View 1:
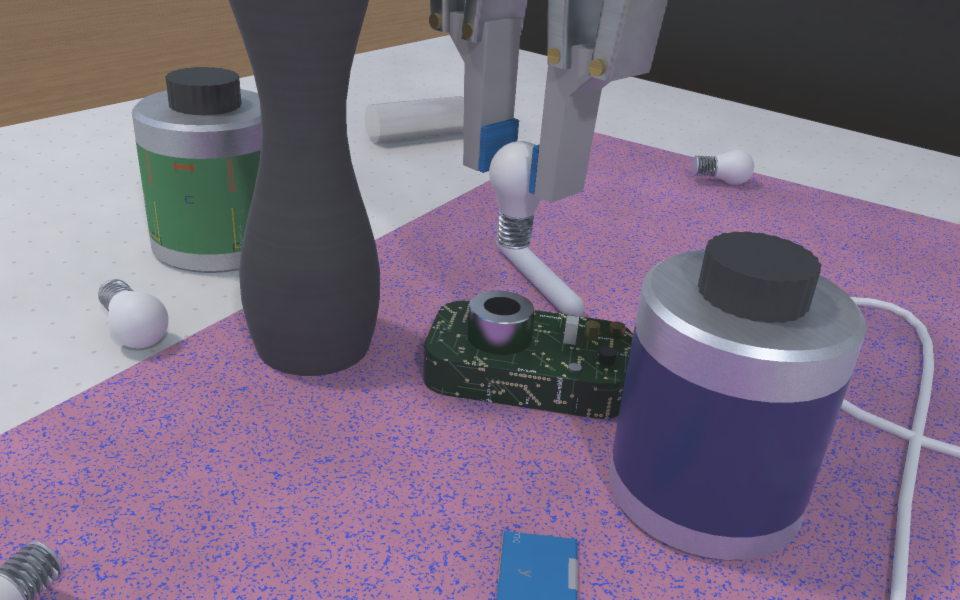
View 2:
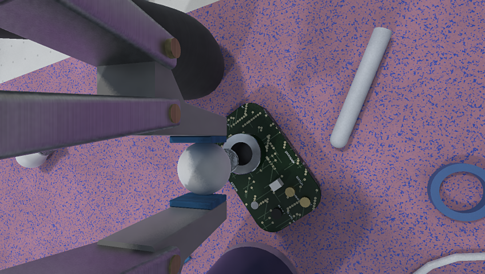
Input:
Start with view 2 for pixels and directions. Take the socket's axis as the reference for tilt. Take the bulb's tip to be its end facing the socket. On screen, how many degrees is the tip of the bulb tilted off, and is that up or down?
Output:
2°, up
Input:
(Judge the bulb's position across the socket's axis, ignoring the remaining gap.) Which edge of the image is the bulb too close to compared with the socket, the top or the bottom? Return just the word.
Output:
bottom
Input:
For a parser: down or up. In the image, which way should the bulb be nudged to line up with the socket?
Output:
up
